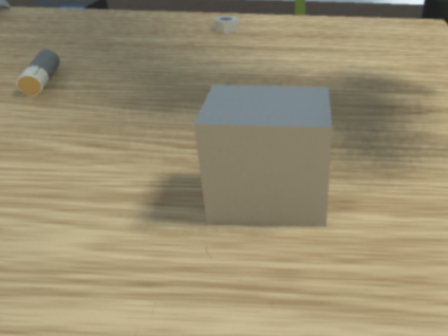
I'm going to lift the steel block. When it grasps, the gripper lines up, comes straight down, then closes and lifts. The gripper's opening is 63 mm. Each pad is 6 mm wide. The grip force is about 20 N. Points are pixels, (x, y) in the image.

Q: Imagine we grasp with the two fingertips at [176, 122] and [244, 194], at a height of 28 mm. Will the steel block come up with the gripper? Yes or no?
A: No
